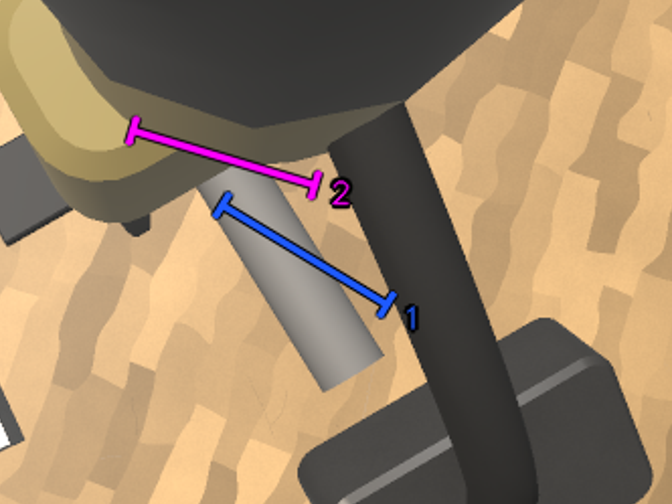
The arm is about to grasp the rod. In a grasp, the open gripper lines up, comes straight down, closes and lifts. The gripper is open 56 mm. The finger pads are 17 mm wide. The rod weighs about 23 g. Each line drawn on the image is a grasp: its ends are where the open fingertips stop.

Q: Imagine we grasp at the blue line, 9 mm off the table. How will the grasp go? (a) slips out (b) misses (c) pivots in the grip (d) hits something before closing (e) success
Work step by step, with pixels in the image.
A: Open fingertips: (222, 205) and (386, 304)
Way in: a finger hits the rod at (234, 179).
Answer: d
